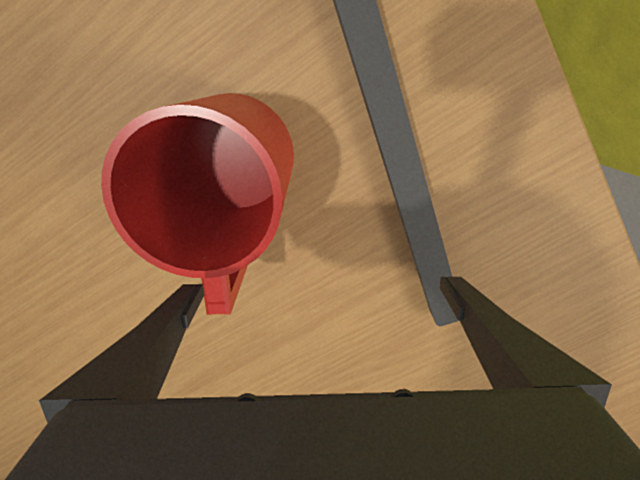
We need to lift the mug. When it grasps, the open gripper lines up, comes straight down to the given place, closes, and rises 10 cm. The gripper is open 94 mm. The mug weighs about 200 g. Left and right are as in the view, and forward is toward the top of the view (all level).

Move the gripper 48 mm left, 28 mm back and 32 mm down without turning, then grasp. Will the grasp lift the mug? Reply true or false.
true

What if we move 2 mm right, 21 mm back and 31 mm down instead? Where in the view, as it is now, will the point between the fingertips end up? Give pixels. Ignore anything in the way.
[325, 292]

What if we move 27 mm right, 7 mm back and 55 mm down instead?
[371, 246]

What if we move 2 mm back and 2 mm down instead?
[321, 288]

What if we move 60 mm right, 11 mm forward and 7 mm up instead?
[482, 268]

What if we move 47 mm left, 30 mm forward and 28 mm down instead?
[212, 192]

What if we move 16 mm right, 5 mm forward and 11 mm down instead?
[358, 262]

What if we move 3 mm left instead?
[315, 285]
